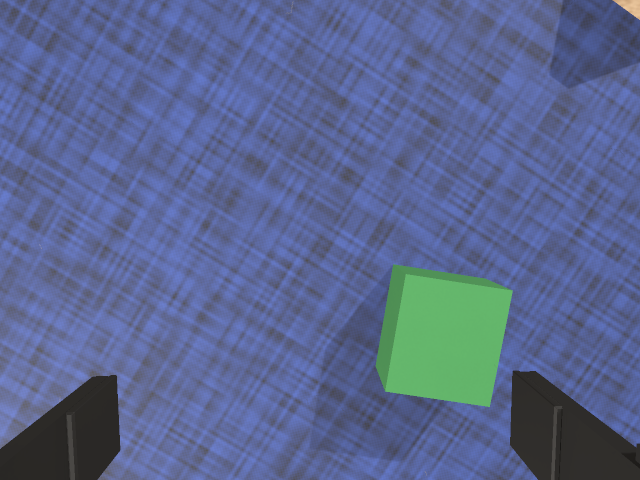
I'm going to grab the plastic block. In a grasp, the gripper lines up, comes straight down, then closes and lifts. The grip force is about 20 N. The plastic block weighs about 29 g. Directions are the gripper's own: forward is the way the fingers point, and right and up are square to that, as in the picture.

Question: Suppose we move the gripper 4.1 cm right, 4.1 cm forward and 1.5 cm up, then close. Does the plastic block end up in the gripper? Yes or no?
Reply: Yes

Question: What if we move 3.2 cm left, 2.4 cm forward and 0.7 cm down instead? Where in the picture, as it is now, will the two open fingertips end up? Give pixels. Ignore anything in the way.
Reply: [54, 398] and [379, 394]

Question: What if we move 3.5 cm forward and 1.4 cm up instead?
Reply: [162, 324] and [465, 321]

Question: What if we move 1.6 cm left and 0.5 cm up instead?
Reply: [59, 395] and [452, 390]

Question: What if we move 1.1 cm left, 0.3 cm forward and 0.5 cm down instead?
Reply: [84, 425] and [465, 420]

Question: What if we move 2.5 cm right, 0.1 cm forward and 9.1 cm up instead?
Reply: [204, 67] and [618, 66]

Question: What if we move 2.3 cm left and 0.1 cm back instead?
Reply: [29, 415] and [426, 410]
